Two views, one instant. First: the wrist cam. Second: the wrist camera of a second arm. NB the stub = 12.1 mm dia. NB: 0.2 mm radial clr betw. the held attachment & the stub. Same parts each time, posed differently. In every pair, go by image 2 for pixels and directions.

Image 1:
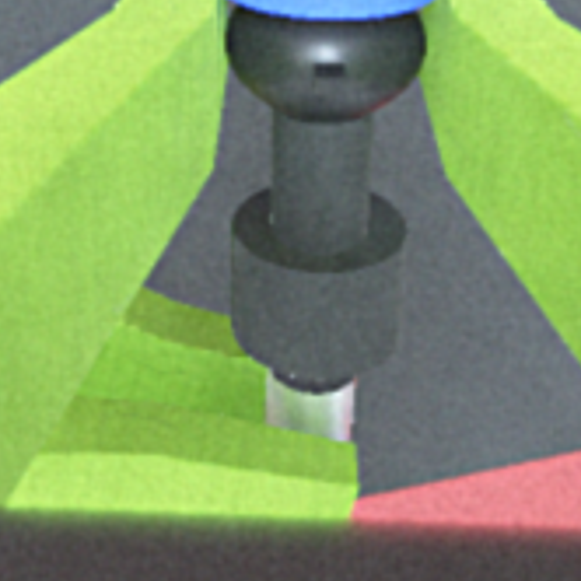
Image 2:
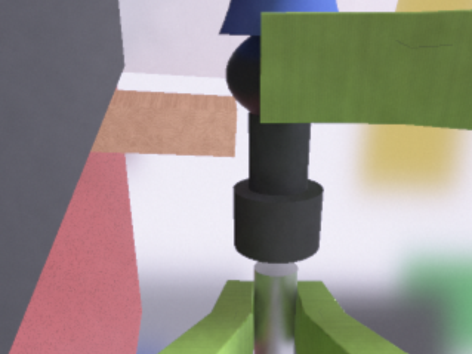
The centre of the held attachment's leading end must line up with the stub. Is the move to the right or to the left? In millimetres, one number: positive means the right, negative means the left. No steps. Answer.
-0.1

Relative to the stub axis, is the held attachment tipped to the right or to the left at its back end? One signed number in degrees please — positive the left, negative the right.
0.1

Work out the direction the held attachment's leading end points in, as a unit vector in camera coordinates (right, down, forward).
[0.00, 0.87, 0.49]

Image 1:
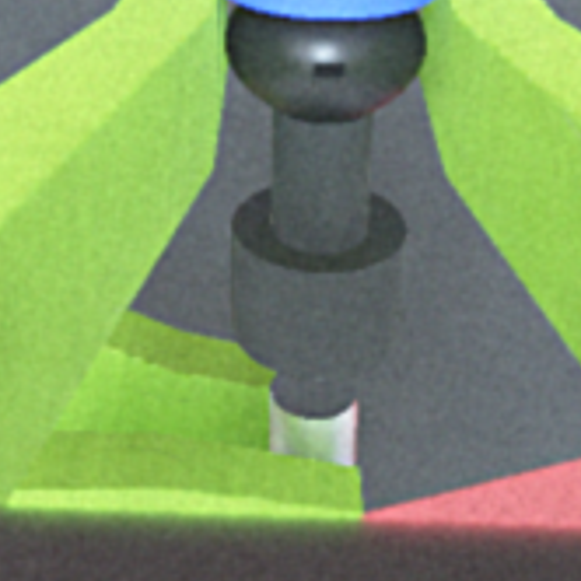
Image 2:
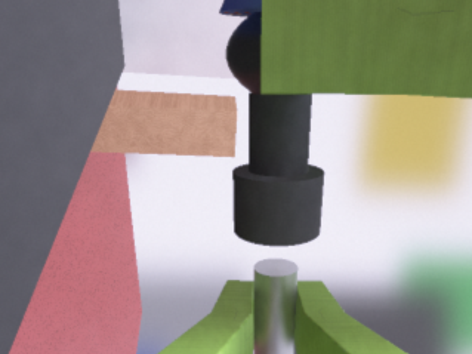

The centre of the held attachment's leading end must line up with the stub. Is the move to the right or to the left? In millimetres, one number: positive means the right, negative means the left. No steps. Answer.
0.0

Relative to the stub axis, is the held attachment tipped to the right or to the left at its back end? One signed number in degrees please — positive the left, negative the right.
0.0

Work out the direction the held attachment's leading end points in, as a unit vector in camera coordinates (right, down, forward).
[0.00, 0.89, 0.45]
